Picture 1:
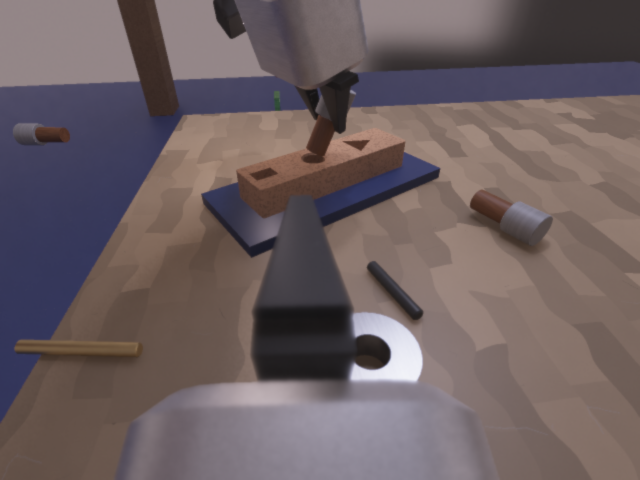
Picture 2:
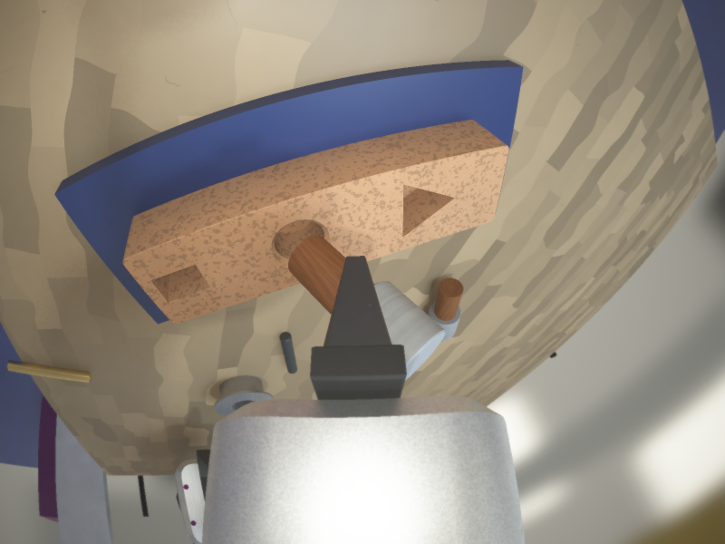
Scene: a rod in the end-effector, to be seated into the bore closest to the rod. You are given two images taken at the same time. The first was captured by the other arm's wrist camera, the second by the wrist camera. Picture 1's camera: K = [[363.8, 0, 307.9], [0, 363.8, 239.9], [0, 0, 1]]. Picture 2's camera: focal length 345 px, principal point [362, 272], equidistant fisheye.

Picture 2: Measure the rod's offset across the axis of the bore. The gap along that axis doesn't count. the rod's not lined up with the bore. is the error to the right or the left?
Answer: to the right
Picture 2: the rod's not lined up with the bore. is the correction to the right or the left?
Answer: to the left
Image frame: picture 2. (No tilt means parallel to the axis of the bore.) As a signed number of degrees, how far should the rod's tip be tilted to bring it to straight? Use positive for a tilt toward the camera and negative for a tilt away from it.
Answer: -8.1°
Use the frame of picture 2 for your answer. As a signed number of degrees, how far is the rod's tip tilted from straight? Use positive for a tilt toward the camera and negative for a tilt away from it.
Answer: +8.1°
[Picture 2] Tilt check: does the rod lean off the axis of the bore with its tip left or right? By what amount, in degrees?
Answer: 22.4° left
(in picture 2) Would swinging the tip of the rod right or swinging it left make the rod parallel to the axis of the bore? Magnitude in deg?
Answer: 22.4° right
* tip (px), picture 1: [315, 151]
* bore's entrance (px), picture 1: [314, 157]
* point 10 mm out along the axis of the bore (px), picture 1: [313, 147]
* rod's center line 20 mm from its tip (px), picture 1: [324, 129]
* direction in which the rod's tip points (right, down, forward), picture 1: [-0.37, 0.80, 0.47]
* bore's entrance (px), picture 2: [300, 243]
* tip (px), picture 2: [307, 255]
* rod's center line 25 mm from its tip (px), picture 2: [352, 299]
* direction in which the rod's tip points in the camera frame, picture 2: [-0.68, -0.61, 0.41]
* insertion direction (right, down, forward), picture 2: [-0.34, -0.71, 0.62]
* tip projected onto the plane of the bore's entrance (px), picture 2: [303, 244]
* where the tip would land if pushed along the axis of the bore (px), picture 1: [315, 157]
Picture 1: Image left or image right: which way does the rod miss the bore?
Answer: Image right
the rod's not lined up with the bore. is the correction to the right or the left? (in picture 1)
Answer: to the left
